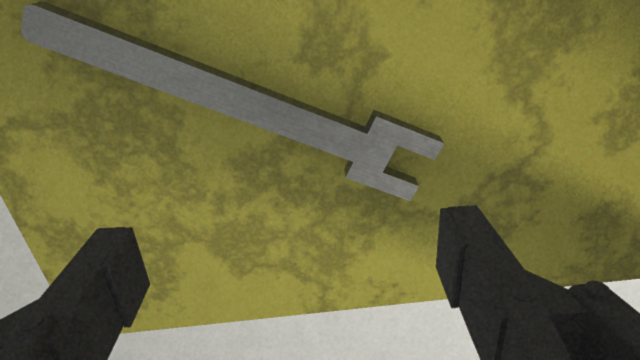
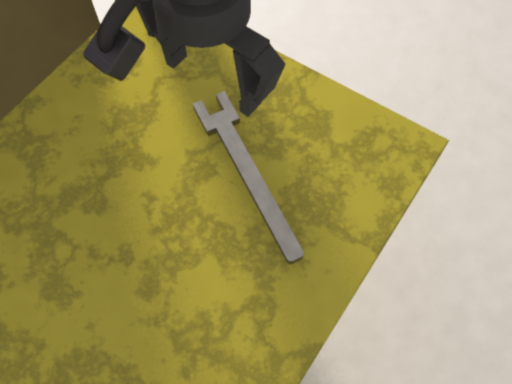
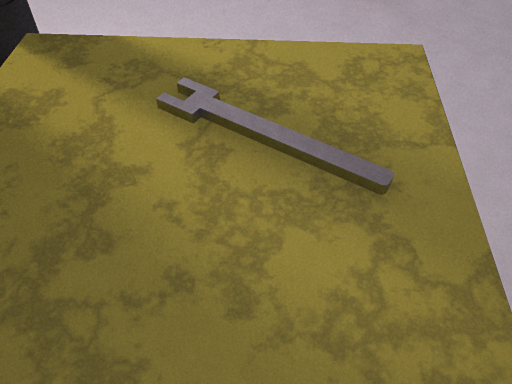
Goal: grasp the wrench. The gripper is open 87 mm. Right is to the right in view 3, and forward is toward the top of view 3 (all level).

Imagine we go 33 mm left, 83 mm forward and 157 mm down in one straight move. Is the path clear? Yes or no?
Yes
